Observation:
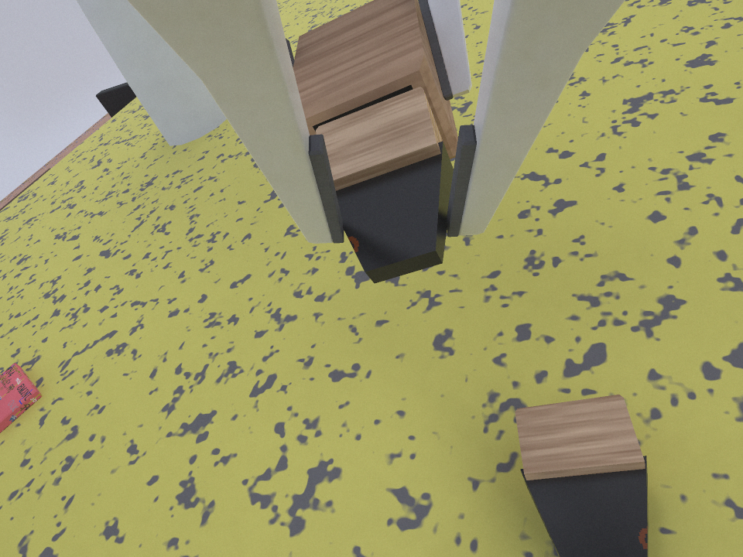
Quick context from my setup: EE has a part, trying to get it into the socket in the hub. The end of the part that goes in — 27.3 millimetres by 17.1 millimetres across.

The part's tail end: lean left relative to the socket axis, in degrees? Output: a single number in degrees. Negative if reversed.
-6
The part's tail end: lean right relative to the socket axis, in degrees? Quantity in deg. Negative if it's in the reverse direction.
6
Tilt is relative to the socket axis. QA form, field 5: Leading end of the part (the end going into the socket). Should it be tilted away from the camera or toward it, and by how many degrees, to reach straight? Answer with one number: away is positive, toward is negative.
12°
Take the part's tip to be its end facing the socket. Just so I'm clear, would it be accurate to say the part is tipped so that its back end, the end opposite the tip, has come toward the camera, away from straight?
No
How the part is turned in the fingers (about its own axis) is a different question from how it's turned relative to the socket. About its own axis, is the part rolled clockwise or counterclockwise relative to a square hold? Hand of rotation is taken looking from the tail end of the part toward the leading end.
Counterclockwise
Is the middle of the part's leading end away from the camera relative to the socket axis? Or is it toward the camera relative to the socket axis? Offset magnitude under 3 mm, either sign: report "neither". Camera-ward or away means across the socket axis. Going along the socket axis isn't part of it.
Toward
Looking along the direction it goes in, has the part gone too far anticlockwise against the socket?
No
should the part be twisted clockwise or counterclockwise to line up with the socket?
counterclockwise
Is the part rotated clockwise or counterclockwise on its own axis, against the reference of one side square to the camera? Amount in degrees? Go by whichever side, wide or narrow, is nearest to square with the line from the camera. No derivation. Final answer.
13° counterclockwise
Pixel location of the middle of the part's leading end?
[379, 130]
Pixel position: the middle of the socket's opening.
[374, 133]
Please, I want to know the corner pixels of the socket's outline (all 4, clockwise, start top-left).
[312, 126], [411, 84], [434, 140], [342, 176]
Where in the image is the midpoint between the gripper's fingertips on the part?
[395, 232]
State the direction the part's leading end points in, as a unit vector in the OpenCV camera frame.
[-0.12, -0.85, 0.51]
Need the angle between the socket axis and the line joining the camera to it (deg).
32
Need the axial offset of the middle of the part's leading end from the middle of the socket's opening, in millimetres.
5
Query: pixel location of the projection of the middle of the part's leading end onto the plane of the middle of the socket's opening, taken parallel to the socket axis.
[379, 118]
